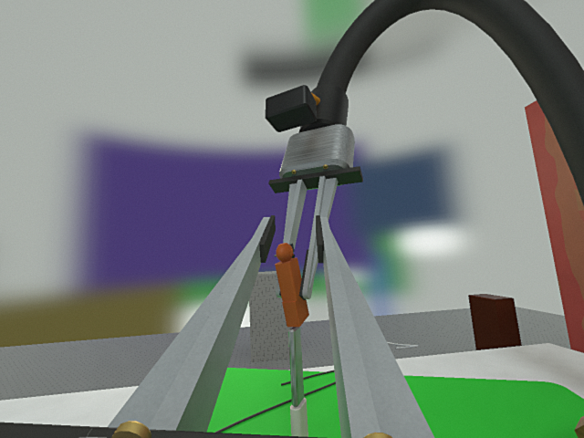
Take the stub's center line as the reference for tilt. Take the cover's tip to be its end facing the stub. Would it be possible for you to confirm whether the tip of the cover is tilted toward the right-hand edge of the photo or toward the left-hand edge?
It is tilted toward the right-hand edge.
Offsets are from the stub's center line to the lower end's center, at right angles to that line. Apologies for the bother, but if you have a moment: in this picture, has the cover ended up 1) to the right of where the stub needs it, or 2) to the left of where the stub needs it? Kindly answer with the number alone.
1
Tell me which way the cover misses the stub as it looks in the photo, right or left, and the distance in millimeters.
Right, 3.6 millimeters
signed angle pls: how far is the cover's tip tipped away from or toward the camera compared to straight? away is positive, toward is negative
+9°
